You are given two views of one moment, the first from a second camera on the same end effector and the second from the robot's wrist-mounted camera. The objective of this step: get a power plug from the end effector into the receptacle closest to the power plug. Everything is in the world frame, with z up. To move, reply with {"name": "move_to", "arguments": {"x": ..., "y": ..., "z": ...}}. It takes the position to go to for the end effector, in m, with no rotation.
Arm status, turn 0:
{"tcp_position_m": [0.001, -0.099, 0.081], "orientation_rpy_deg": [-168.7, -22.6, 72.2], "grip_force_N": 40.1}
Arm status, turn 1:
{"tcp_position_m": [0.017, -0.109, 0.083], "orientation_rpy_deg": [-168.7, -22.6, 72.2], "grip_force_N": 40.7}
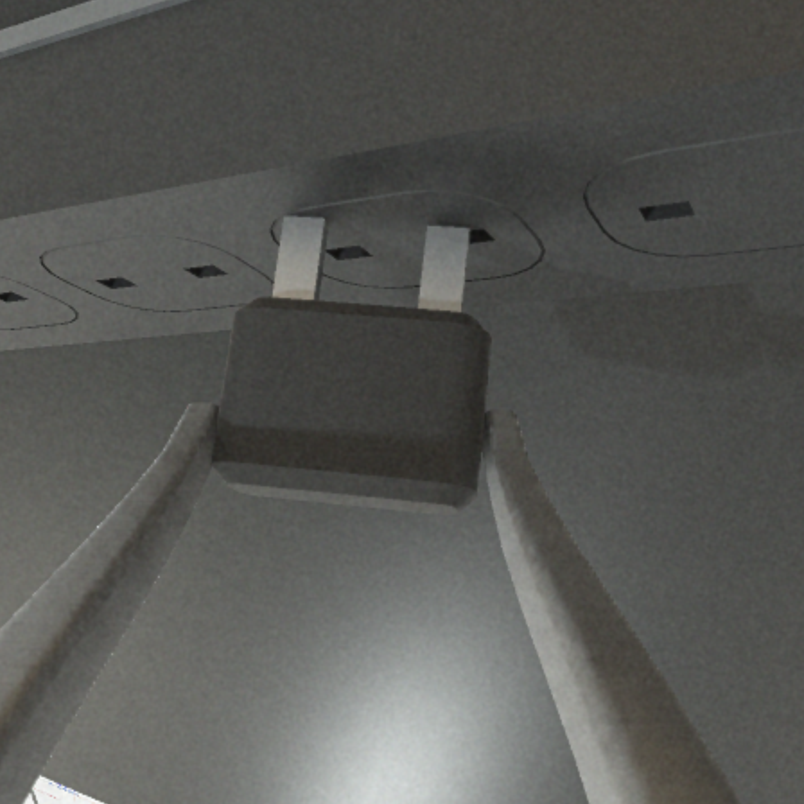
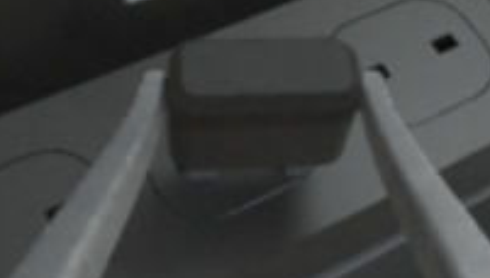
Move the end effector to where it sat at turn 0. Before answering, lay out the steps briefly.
Now at [0.017, -0.109, 0.083]
Move by [-0.016, 0.010, -0.002]
x: 0.017 - 0.016 = 0.001
y: -0.109 + 0.010 = -0.099
z: 0.083 - 0.002 = 0.081
Answer: {"name": "move_to", "arguments": {"x": 0.001, "y": -0.099, "z": 0.081}}
